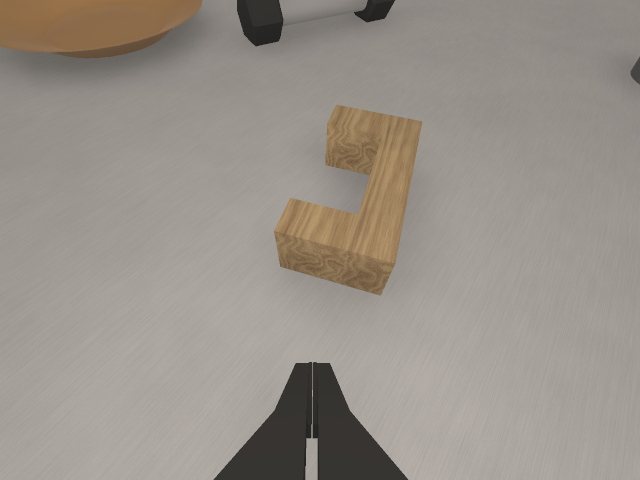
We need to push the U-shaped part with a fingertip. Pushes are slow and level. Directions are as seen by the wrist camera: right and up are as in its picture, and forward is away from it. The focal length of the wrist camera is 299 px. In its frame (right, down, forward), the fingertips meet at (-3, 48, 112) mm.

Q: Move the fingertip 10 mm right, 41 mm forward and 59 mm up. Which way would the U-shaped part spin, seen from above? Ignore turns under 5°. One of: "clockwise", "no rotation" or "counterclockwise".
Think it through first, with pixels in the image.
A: The push goes from (312, 368) to (334, 218).
In the image, it goes mostly up.
The center of mass is at (366, 191).
The push's line passes left of the center of mass.
Pushing up, left of the center of mass, turns it clockwise.
Answer: clockwise

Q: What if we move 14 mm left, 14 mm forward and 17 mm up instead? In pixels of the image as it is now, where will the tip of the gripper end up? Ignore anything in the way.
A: (280, 314)
